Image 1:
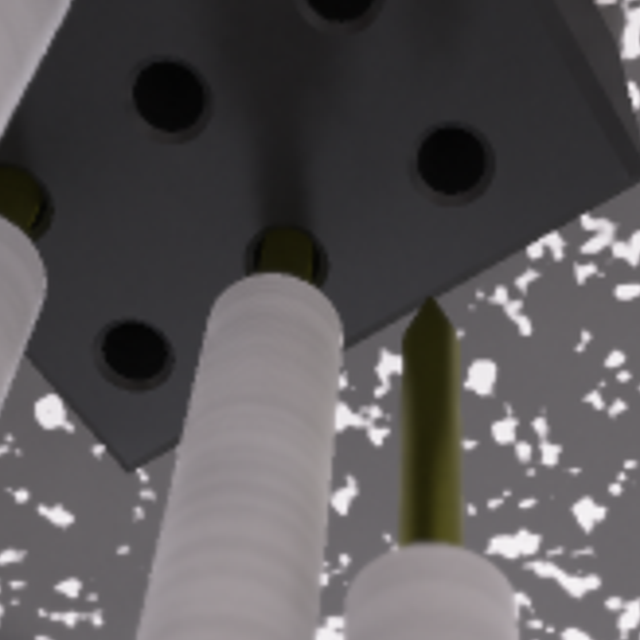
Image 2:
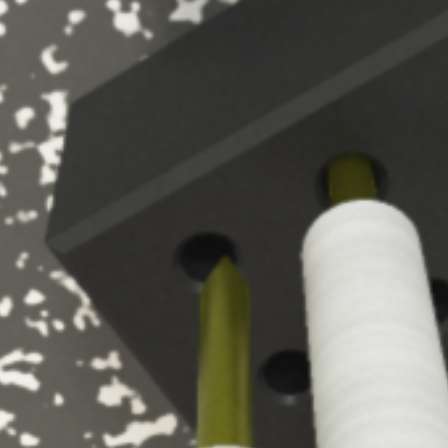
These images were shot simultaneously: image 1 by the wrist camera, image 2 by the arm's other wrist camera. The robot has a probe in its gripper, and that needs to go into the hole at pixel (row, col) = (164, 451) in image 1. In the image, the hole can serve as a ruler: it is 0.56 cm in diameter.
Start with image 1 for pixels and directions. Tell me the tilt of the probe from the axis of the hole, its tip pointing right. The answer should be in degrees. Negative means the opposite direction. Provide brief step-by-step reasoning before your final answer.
Tip at [430, 299]
30 mm back along its center line: [430, 534]
If it were straight, that would be at [430, 513]
The difference has a component of 0.6 px left
At about 15.64 px/mm, that's 0.6 / 15.64 = 0.0 mm
Its rear end leans asin(0.0 / 30) = 0° that way
Answer: 0
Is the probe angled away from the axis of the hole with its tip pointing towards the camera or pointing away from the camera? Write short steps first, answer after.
If it were straight, the probe would be seen about 26° from end-on
It's seen about 29° from end-on
Its rear end leans 29 - 26 = 3° away from the camera, so its tip points towards the camera
Answer: towards
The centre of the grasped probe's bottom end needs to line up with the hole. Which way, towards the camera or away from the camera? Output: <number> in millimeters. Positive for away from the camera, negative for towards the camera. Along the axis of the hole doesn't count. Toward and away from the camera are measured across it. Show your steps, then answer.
Image 1: tip at [430, 299], hole at [451, 164]
Image 2: tip at [225, 259], hole at [208, 263]
Let g be the gap along the axis, d the offset away from image 1's camera, and s the offset to the right in image 1
s ≈ -1.8 mm
In image 1 it looks 10.0 mm out along the axis: 0.37 g + 0.93 d + 0.02 s = 10.0
In image 2 it looks -0.4 mm out along the axis: 0.51 g - 0.86 d + 0.03 s = -0.4
Solving: g = 10.5 mm, d = 6.6 mm
Answer: -6.6
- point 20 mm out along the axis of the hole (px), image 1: [454, 275]
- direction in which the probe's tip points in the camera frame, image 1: [0.00, -0.67, 0.74]
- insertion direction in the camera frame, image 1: [0.00, -0.63, 0.78]
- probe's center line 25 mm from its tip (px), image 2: [225, 409]
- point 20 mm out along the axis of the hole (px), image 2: [206, 379]
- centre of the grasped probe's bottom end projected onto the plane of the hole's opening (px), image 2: [225, 204]
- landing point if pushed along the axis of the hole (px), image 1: [430, 241]
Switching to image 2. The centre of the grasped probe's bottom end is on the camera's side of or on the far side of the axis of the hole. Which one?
camera's side
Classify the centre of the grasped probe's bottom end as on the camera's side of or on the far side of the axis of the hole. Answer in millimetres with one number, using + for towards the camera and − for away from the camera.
6.6
